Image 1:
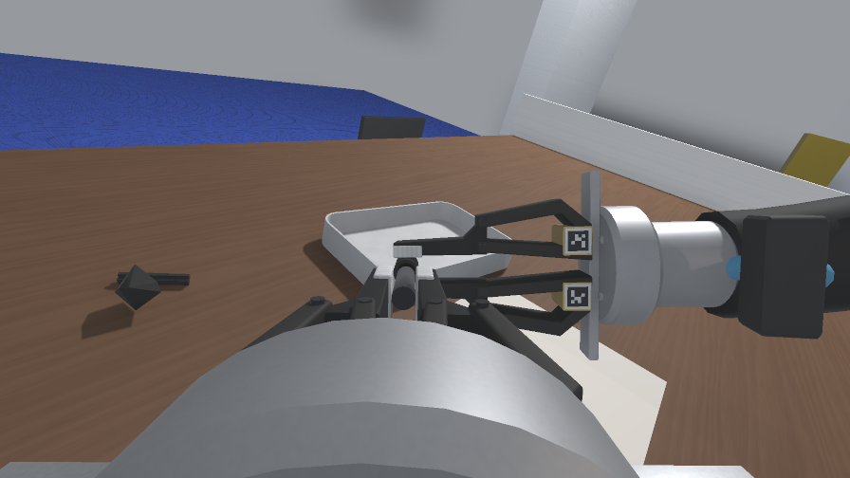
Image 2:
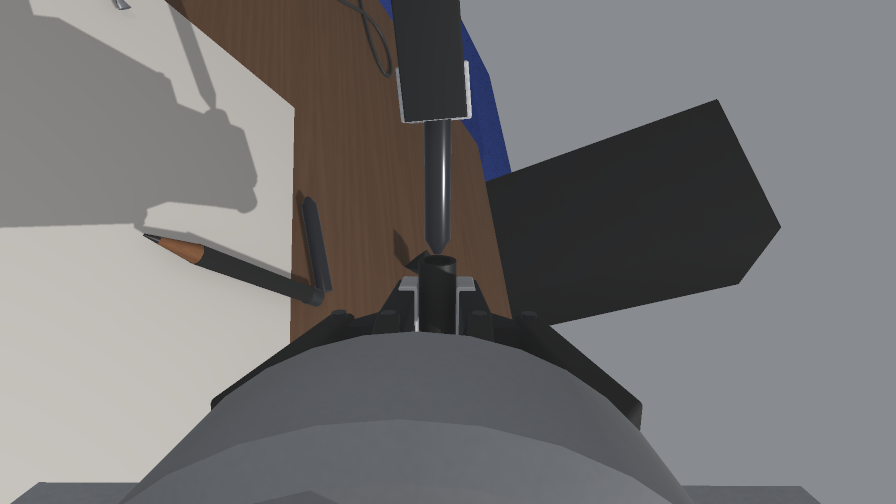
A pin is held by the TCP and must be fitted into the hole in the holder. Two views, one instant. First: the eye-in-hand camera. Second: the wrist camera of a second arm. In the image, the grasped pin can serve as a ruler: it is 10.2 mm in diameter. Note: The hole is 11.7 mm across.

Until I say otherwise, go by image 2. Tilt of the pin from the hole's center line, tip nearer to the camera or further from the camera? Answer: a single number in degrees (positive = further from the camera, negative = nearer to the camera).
0.0
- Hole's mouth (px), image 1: (406, 272)
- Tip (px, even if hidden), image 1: (406, 273)
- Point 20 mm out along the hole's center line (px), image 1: (405, 278)
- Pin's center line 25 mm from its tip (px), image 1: (405, 281)
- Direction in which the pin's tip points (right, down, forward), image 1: [-0.03, -0.08, 1.00]
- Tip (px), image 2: (437, 253)
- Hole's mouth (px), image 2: (437, 260)
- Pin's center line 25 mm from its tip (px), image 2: (437, 191)
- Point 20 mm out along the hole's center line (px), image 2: (437, 211)
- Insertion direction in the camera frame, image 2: [-0.01, 0.96, 0.28]
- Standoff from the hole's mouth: 2.9 mm
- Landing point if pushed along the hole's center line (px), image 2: (437, 260)
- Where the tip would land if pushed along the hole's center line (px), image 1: (406, 272)
